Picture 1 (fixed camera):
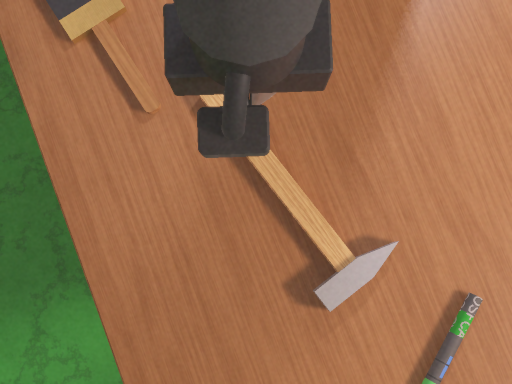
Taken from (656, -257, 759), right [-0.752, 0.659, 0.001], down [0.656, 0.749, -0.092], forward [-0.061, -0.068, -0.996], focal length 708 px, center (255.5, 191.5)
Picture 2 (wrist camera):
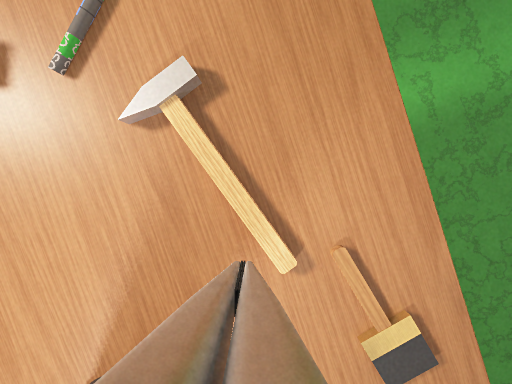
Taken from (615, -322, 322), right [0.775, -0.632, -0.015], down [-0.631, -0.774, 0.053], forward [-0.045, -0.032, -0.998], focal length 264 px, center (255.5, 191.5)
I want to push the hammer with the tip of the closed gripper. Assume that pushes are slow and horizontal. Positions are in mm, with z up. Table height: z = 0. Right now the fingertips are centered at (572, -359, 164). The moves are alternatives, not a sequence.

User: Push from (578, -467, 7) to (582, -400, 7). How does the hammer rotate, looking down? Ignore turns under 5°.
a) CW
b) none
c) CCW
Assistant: b

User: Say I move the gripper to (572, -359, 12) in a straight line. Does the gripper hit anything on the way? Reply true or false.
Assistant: true

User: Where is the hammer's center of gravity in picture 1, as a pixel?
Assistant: (341, 262)

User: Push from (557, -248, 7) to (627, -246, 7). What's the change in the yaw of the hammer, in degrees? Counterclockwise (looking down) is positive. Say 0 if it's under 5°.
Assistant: 42

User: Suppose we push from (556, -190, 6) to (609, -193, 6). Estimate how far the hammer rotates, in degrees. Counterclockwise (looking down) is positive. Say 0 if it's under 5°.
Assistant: 0

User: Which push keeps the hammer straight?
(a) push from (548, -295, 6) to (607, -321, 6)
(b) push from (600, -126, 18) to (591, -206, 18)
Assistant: (b)

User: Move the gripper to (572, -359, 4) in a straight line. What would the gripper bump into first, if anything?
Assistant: The hammer

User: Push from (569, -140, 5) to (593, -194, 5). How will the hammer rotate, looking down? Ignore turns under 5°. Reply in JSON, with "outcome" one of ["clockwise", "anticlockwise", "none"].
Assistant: {"outcome": "none"}

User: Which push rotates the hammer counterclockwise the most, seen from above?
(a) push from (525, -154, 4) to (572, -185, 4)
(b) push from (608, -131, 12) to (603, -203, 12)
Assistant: (a)

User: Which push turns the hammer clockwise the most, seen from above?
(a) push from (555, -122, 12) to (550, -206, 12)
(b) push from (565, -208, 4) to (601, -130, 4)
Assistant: (b)
